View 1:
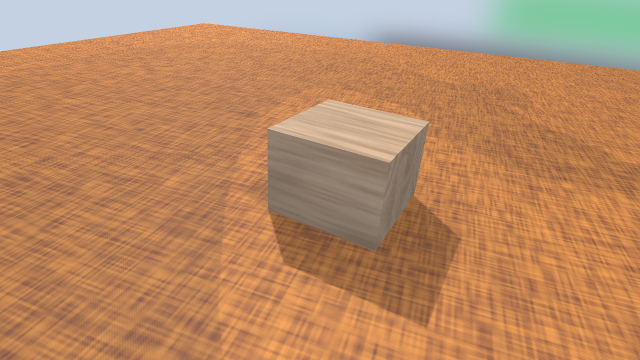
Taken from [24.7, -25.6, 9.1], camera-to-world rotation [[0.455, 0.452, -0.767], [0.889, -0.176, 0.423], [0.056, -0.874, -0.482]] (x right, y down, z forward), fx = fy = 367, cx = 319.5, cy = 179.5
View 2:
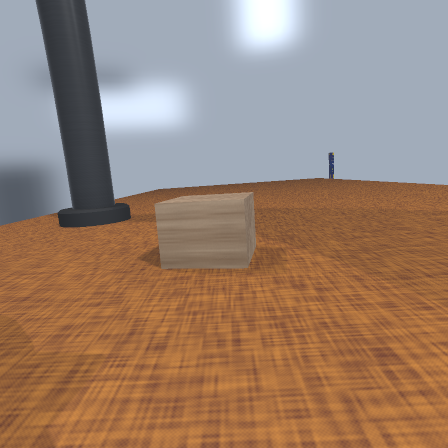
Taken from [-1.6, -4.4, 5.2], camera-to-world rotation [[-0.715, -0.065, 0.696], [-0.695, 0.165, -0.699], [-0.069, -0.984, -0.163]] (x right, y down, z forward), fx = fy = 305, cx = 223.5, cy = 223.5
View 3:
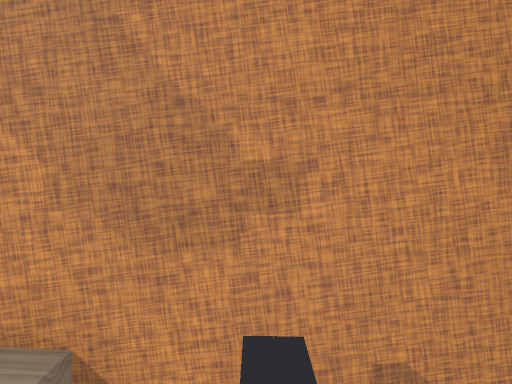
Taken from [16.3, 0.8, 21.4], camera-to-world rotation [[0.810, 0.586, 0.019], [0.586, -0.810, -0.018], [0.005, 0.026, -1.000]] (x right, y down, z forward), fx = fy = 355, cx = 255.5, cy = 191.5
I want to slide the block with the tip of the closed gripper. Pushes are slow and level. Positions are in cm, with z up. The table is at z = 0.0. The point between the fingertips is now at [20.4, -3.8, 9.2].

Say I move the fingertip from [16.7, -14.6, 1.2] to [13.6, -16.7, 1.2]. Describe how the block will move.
It slides along with almost no turn.
